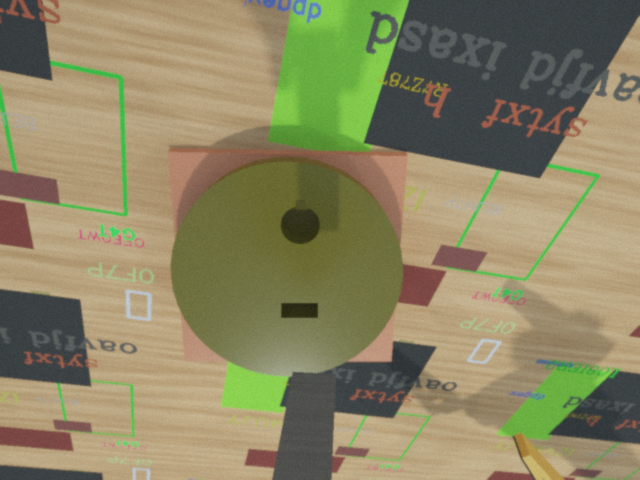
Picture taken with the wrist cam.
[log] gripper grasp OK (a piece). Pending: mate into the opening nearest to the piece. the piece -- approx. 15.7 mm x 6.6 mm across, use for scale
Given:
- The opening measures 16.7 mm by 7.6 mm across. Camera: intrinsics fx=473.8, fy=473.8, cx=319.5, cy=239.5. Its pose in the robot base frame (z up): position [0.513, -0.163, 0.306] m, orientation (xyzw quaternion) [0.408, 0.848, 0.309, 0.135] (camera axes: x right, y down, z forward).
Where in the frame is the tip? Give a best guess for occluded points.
(314,379)
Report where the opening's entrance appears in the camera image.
(299,310)
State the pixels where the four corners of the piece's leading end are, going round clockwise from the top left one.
(294,372), (334,374), (334,387), (294,385)
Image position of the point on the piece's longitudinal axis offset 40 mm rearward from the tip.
(304,463)
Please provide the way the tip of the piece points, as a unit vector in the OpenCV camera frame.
[0.06, -0.31, 0.95]
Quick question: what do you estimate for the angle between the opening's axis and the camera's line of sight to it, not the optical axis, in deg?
27°
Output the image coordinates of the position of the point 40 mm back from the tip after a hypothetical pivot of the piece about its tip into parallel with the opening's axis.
(317,463)
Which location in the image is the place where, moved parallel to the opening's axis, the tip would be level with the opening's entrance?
(312,320)
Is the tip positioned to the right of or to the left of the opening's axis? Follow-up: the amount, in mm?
Right, 5.7 mm
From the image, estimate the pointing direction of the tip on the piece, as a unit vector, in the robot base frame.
[0.23, 0.29, -0.93]
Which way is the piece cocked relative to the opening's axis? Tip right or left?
Right
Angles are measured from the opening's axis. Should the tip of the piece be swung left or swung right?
It should be swung left.
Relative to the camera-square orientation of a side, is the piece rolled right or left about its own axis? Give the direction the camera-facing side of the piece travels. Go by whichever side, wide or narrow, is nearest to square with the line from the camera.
Left
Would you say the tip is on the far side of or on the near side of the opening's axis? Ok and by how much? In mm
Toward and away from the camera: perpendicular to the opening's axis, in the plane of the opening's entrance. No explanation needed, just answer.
Far side, 5.1 mm
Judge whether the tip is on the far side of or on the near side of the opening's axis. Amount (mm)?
Far side, 5.1 mm
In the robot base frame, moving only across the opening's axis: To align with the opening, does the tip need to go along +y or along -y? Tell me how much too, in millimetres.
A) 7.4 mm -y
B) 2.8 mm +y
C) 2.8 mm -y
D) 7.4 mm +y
A
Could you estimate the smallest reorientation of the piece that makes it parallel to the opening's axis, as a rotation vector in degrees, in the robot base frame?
[-4, -3, -2]
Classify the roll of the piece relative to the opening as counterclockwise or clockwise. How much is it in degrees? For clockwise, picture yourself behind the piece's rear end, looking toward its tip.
0°
